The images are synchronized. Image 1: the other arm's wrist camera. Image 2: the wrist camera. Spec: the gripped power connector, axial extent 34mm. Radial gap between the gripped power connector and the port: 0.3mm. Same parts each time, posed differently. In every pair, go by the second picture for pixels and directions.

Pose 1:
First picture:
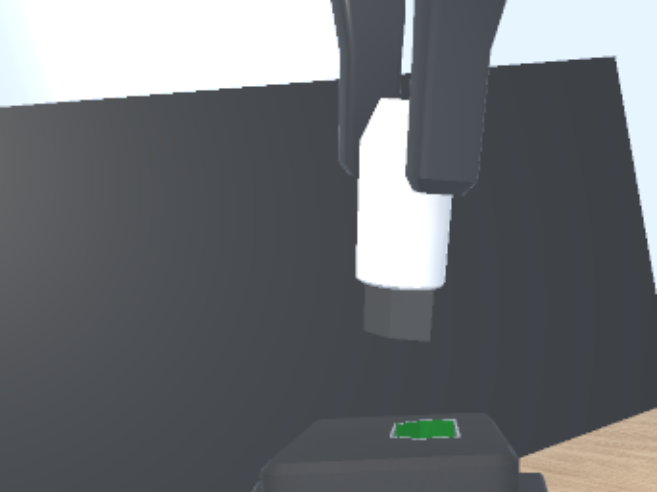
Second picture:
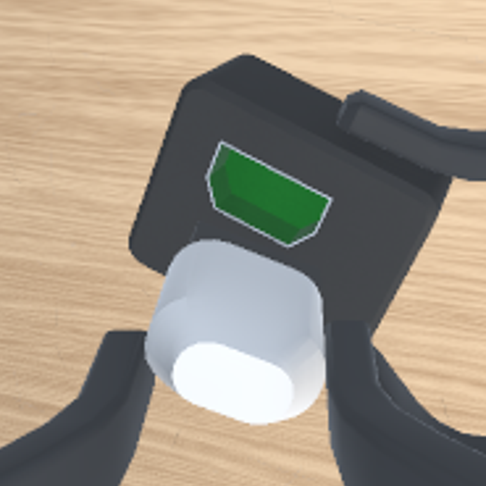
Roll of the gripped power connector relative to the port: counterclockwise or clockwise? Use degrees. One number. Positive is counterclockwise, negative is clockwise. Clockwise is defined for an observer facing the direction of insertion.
0

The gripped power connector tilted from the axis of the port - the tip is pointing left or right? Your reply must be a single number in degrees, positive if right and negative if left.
-16

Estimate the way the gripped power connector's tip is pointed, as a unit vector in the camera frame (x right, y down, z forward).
[-0.02, -0.40, 0.92]

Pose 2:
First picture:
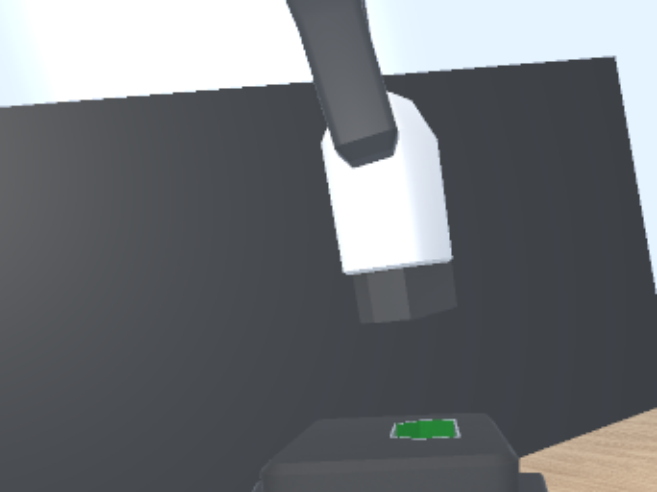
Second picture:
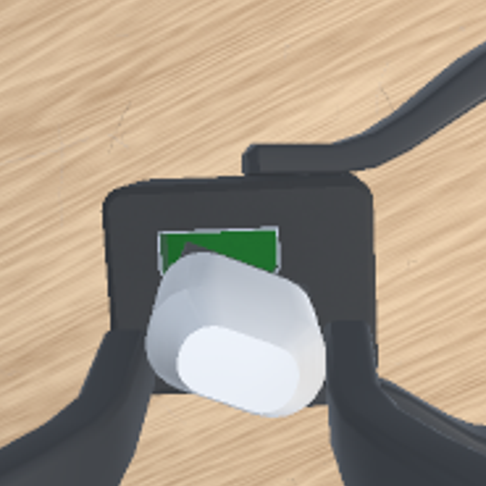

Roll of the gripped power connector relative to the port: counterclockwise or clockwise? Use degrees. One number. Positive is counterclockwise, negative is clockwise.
-24

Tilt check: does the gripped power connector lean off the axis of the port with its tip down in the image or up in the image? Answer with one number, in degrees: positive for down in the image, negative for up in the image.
-5

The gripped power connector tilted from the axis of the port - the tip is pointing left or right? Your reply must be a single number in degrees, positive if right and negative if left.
-5

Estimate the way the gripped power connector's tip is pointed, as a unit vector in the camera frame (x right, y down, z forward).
[-0.10, -0.25, 0.96]
